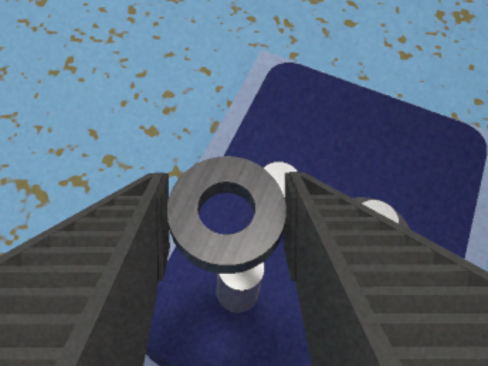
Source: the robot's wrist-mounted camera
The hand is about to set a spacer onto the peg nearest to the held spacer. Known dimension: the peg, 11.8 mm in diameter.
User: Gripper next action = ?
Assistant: Tilt the spacer's top 3° right, pivoting on its leading end. Move the spacer 4.9 mm right. Then guide it straight on.
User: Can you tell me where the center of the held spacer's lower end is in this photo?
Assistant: [226, 218]
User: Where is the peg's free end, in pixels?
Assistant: [241, 267]
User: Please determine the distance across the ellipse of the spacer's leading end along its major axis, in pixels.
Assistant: 115 px
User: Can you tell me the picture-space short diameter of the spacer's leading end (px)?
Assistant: 106 px
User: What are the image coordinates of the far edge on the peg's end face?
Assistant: [243, 245]
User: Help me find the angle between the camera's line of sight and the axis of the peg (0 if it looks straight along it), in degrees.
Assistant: 23°
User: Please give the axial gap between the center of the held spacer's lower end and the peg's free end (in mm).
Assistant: 27.0 mm
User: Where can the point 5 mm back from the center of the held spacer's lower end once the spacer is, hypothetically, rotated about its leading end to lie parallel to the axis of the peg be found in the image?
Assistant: [227, 207]
